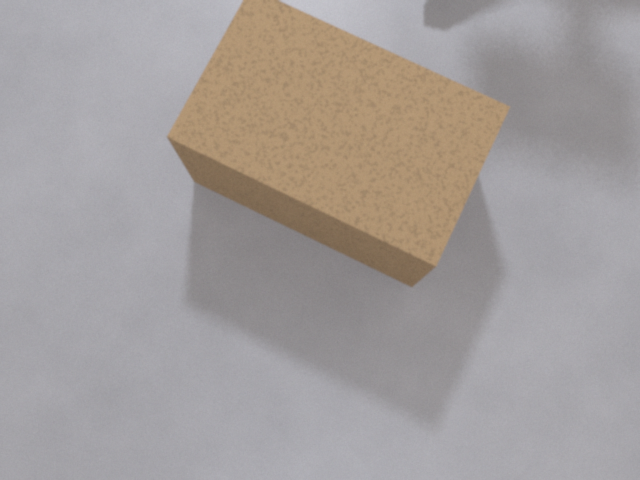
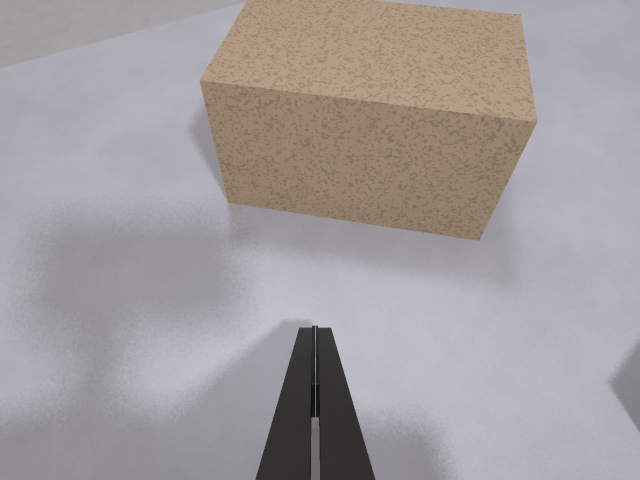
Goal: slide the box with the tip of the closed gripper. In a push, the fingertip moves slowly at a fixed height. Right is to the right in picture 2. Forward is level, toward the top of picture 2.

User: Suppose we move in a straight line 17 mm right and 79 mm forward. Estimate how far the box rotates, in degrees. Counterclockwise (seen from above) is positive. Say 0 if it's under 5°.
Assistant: 0

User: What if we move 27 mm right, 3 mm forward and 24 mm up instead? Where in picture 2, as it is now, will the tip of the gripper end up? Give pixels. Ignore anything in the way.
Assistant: (411, 293)

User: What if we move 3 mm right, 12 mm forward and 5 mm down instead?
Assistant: (324, 311)

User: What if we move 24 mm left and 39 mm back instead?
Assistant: (225, 474)

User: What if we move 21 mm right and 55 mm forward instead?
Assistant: (370, 207)
